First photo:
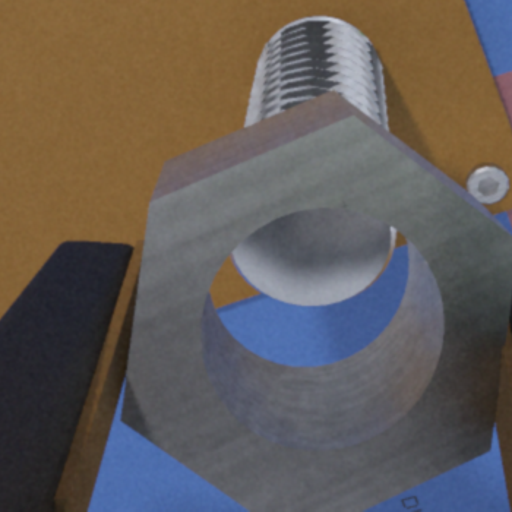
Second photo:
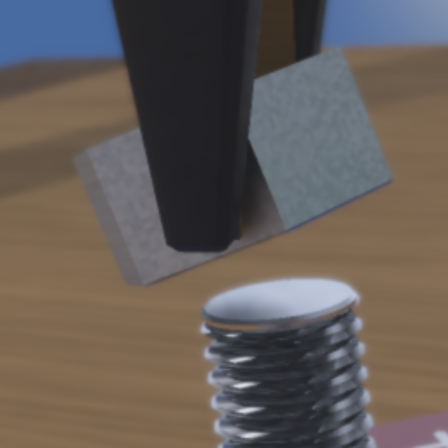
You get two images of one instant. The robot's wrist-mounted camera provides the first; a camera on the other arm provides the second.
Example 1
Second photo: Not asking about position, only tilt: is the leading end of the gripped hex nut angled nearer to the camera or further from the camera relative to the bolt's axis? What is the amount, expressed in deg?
nearer, 9 deg
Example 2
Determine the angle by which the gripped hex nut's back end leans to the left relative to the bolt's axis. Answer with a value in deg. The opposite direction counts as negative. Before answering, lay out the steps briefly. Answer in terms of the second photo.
Leading end at [256, 235]
10 mm back along its center line: [216, 138]
If it were straight, that would be at [243, 133]
The difference has a component of 27.5 px to the left
At about 10.46 px/mm, that's 27.5 / 10.46 = 2.6 mm
Its back end leans asin(2.6 / 10) = 15° that way, so its leading end points to the right
Final answer: 15
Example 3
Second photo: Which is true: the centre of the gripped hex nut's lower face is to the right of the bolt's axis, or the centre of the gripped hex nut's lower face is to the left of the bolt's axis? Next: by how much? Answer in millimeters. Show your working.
Leading end at [256, 235], bolt at [278, 298]
Gap along the axis ≈ 6.5 mm
Pushed straight on, it lands at [264, 299]
Its miss has a component of 13.7 px to the left
Scale that way ≈ 10.22 px/mm
Offset = 13.7 / 10.22 = 1.3 mm
Final answer: left, 1.3 mm
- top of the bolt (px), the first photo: [310, 237]
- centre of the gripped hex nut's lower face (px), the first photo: [309, 266]
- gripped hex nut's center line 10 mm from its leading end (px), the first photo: [319, 310]
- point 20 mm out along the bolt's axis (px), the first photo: [301, 397]
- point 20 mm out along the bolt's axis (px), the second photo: [252, 95]
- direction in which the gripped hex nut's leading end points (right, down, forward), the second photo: [0.38, 0.91, 0.14]
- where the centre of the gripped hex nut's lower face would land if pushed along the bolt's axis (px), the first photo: [311, 223]
